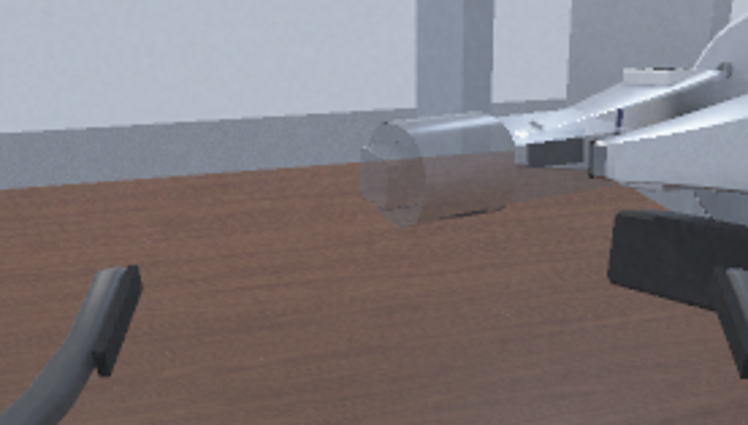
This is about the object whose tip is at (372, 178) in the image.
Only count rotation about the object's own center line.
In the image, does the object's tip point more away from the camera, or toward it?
toward
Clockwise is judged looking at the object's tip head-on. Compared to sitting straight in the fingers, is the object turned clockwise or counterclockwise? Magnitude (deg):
13° clockwise
